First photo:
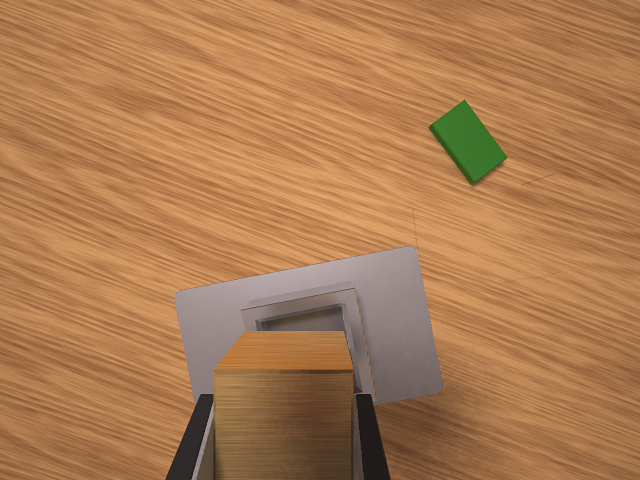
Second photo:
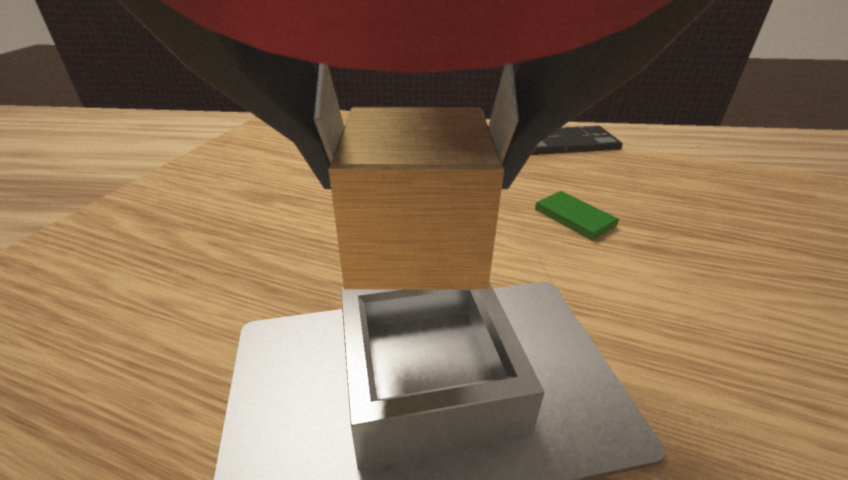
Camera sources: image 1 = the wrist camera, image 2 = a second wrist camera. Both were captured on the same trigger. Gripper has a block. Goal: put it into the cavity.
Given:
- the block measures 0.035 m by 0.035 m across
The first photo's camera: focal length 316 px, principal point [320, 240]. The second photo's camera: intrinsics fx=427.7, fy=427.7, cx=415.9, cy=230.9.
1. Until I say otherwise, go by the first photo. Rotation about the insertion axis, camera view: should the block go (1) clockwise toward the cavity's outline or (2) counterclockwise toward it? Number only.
2

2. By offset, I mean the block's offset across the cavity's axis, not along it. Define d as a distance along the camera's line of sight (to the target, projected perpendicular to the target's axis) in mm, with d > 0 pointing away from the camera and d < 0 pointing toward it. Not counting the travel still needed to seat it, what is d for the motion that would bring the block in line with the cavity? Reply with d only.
2.4

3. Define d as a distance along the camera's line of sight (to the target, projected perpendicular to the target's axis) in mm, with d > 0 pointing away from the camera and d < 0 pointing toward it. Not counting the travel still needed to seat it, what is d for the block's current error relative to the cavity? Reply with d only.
-2.4

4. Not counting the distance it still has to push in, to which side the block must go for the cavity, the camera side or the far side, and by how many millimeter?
To the far side, 2.4 mm.

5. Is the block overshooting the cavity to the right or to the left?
left

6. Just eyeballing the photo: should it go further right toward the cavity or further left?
It should go further right.

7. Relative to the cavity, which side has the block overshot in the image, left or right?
Left
